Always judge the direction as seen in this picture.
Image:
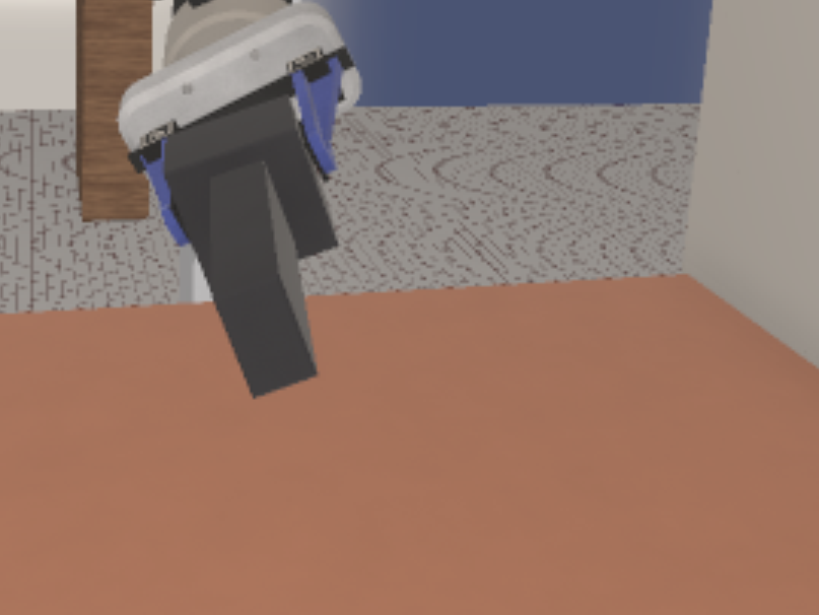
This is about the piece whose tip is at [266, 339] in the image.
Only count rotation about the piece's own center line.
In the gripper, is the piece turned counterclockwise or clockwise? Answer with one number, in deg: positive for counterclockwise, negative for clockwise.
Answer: -8
